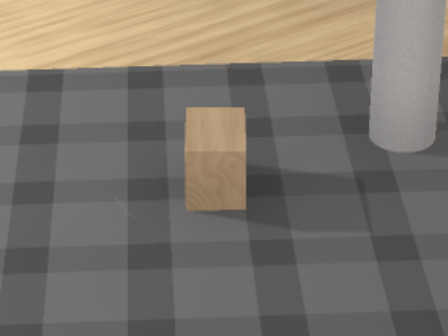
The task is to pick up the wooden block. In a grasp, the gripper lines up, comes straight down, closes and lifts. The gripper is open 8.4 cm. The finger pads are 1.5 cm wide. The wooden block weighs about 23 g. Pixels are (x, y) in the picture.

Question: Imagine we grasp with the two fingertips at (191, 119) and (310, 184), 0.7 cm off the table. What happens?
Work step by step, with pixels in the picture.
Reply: Way in: clear.
The fingers overlap it by 2.5 cm from their tips.
They meet a corner or a slope.
That's too steep for friction to hold.
Answer: It slips out as the fingers close.
